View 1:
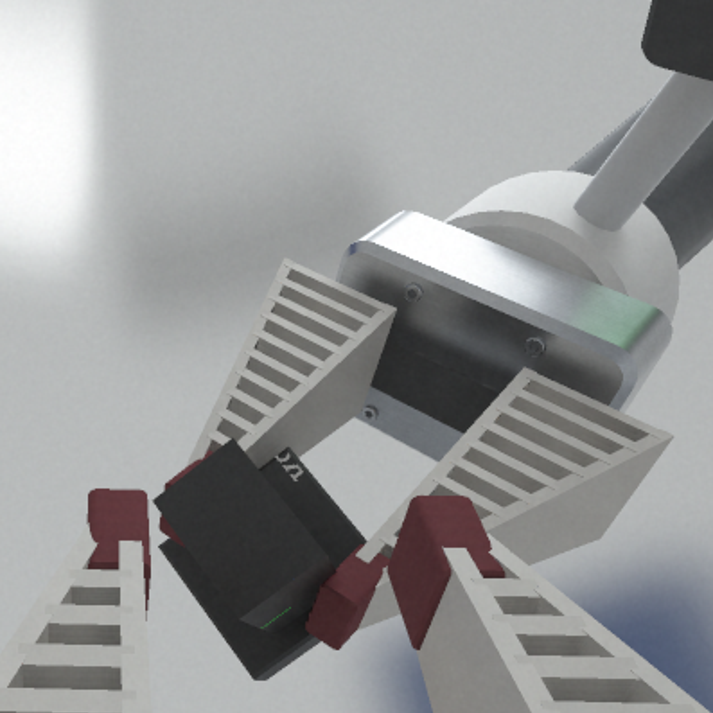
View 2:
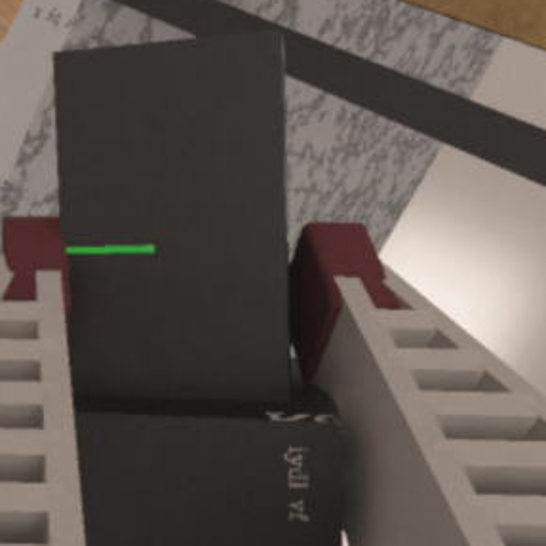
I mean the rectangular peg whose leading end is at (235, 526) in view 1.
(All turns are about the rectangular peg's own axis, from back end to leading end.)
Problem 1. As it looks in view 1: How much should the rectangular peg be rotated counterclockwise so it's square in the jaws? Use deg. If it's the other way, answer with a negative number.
19

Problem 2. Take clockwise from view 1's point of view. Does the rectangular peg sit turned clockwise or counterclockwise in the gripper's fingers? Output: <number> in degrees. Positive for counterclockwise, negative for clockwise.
-19

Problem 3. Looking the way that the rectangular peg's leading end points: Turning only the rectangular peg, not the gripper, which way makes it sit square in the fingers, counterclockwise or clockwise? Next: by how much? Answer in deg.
clockwise, 19°
